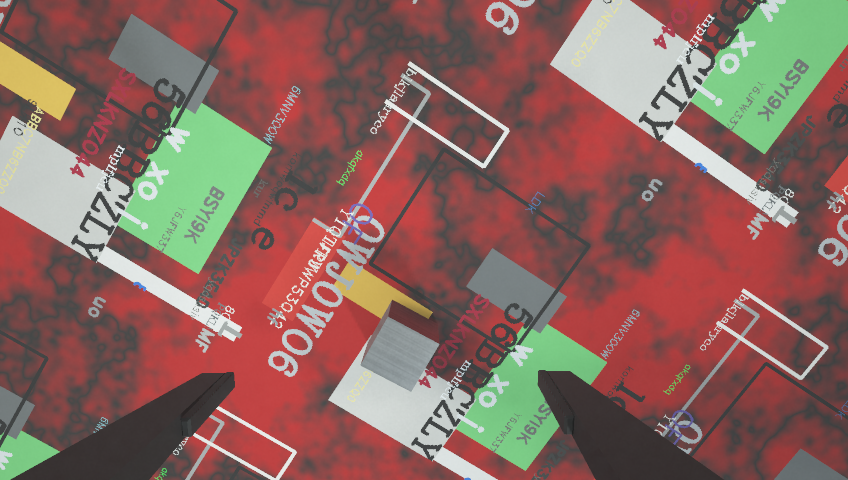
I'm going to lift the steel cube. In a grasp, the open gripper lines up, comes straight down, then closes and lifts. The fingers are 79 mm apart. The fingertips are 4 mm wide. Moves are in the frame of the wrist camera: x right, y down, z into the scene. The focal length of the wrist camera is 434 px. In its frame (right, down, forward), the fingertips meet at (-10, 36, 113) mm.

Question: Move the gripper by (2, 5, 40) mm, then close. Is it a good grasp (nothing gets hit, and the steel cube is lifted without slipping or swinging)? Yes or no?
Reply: Yes
